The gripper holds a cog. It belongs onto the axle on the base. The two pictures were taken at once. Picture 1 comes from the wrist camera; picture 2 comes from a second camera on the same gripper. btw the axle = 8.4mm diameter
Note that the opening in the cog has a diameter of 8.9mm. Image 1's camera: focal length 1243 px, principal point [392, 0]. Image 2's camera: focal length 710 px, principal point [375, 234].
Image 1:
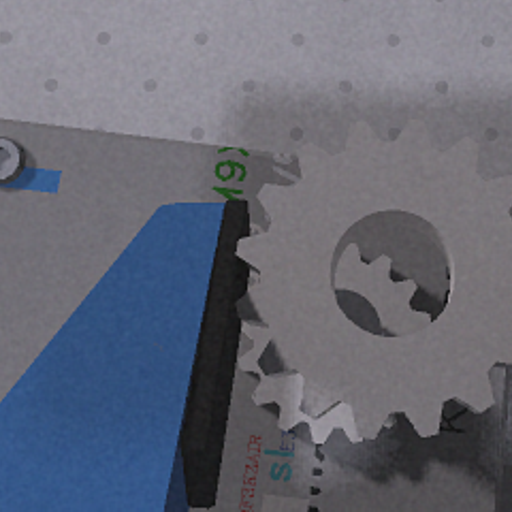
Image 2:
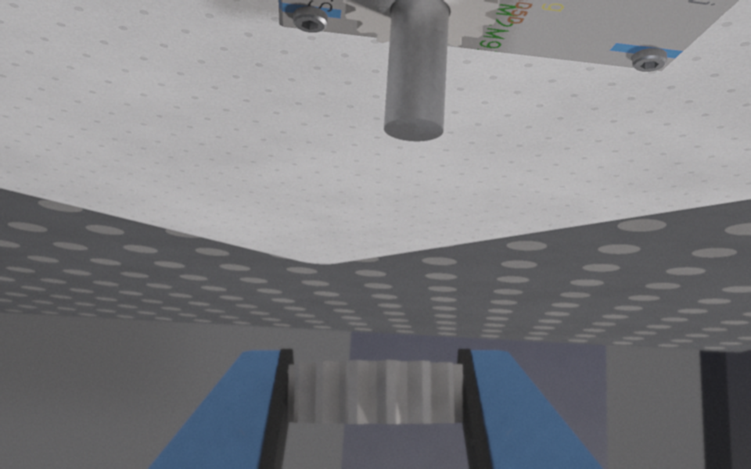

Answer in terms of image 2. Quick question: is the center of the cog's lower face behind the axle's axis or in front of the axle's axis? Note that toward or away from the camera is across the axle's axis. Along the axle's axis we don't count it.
Behind

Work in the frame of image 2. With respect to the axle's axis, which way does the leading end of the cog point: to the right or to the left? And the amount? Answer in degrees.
4° left

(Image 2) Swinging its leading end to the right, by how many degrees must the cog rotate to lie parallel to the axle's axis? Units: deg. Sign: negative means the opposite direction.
4

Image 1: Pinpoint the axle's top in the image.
[339, 331]

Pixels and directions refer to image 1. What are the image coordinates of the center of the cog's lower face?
[392, 282]

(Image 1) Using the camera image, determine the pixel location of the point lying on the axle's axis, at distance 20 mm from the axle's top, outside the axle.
[345, 318]

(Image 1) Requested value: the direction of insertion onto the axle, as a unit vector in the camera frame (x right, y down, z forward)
[-0.07, 0.31, 0.95]

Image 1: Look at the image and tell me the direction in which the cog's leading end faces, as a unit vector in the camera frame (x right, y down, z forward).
[0.00, 0.32, 0.95]

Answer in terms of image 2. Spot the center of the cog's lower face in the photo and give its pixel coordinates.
[375, 365]

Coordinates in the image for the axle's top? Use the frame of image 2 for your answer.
[413, 130]

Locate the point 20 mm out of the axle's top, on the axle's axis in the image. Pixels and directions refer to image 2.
[405, 271]

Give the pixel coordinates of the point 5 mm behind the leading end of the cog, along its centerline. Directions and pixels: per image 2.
[375, 405]

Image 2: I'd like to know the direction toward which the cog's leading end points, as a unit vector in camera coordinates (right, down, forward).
[0.00, -0.97, 0.24]

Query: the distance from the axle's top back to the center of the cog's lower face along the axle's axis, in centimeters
3.24

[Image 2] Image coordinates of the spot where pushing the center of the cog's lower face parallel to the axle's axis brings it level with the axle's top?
[390, 134]

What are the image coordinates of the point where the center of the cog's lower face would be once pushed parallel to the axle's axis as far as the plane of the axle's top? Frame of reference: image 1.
[371, 313]

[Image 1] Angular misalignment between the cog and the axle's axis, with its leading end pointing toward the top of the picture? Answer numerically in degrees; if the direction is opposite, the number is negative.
0
